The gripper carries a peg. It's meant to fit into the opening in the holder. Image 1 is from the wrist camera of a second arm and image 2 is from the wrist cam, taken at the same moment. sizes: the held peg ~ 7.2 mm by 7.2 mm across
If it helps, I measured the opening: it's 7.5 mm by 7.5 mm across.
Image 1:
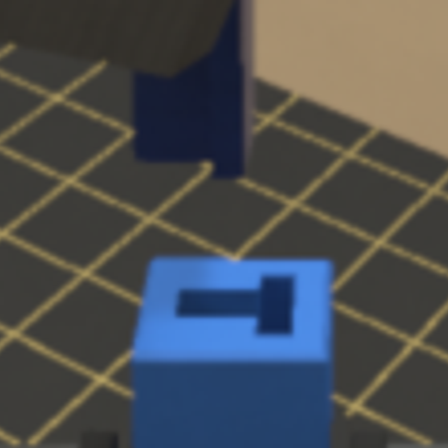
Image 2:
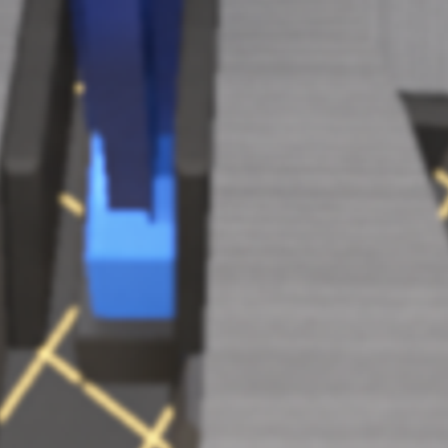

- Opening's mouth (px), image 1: (235, 303)
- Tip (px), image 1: (193, 151)
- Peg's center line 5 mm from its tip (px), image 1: (192, 79)
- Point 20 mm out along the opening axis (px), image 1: (232, 13)
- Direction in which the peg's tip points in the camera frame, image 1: [-0.01, 0.96, 0.27]
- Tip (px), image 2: (135, 157)
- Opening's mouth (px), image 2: (174, 169)
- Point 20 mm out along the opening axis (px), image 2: (169, 54)
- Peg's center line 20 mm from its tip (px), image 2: (125, 33)
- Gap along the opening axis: 9.4 mm
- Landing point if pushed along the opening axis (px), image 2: (139, 208)
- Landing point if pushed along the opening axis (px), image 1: (195, 284)
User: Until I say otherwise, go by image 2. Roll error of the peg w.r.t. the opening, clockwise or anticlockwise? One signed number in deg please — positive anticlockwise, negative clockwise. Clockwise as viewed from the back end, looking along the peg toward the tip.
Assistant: -2.6
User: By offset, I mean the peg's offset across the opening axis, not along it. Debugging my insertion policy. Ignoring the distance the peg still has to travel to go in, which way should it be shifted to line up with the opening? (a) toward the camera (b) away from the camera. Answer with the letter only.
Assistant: b
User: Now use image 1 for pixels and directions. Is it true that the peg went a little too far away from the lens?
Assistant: Yes
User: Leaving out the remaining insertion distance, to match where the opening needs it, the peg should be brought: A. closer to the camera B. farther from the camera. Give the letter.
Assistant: A
